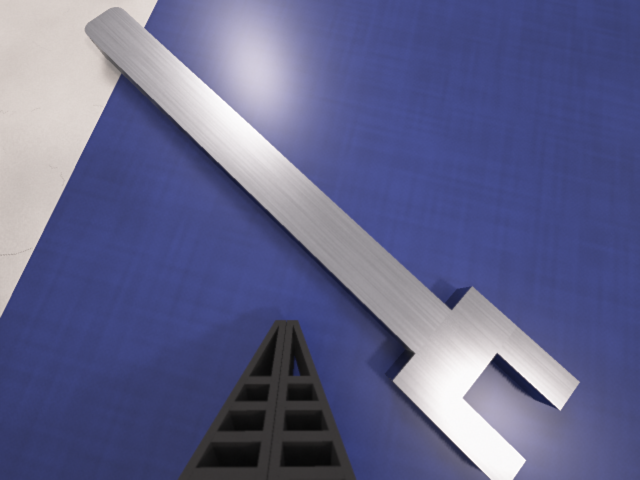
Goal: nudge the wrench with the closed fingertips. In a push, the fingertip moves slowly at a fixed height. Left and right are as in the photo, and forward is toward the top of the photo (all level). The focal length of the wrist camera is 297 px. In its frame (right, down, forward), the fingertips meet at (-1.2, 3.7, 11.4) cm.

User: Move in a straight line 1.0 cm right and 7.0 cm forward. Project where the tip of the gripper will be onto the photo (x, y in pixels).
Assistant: (314, 169)

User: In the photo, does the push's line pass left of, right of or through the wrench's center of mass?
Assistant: Through it

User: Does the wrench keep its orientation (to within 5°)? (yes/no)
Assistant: yes

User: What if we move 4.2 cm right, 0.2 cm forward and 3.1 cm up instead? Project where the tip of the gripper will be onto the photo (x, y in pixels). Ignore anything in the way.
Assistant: (423, 335)

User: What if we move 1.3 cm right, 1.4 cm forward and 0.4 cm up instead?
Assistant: (320, 298)
